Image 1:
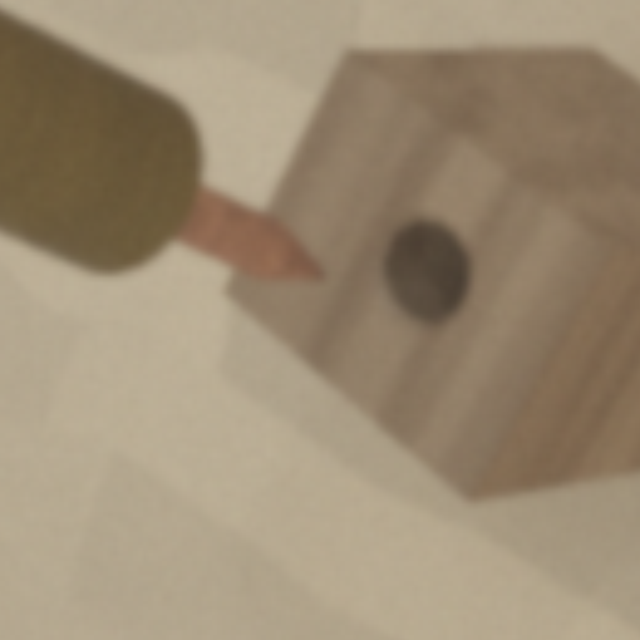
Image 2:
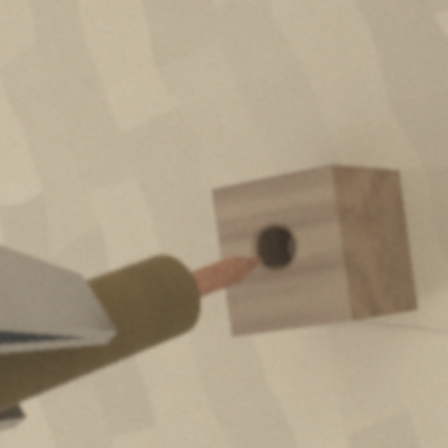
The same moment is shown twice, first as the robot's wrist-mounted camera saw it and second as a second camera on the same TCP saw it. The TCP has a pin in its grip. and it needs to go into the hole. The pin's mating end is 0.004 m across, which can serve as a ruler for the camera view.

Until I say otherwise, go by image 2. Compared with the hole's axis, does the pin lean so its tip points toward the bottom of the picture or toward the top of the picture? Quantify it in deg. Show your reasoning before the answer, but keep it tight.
Tip at (260, 259)
50 mm back along its center line: (12, 355)
If it were straight, that would be at (82, 270)
The difference has a component of 85.3 px toward the bottom of the picture
At about 8.12 px/mm, that's 85.3 / 8.12 = 10.5 mm
Its back end leans asin(10.5 / 50) = 12° that way, so its tip points toward the top of the picture
So: 12° up
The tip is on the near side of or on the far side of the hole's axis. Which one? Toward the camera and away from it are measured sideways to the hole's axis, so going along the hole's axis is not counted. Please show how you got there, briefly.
Image 2: tip at (260, 259), hole at (274, 248)
Image 1: tip at (322, 275), hole at (420, 271)
Let g be the gap along the axis, d the offset away from image 2's camera, and s the offset downward in image 2
s ≈ 1.6 mm
In image 2 it looks 2.0 mm out along the axis: 0.41 g + 0.91 d - 0.01 s = 2.0
In image 1 it looks 6.2 mm out along the axis: 0.58 g - 0.58 d + 0.57 s = 6.2
Solving: g = 7.8 mm, d = -1.3 mm
So: near side
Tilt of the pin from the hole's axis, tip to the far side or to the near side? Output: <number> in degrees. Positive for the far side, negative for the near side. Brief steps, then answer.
If it were straight, the pin would be seen about 25° from end-on
It's seen about 41° from end-on
Its back end leans 41 - 25 = 16° to the far side, so its tip points to the near side
So: -16
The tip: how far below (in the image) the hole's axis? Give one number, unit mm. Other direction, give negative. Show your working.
Tip at (260, 259), hole at (274, 248)
Gap along the axis ≈ 7.8 mm
Pushed straight in, it lands at (282, 258)
Its miss has a component of 10.7 px toward the bottom of the picture
Scale that way ≈ 6.51 px/mm
Offset = 10.7 / 6.51 = 1.6 mm
So: 1.6
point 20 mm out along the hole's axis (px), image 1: (227, 289)
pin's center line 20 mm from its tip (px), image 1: (128, 183)
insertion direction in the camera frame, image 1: [0.75, -0.01, 0.67]
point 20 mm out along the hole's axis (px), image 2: (215, 250)
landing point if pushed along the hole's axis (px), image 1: (394, 269)
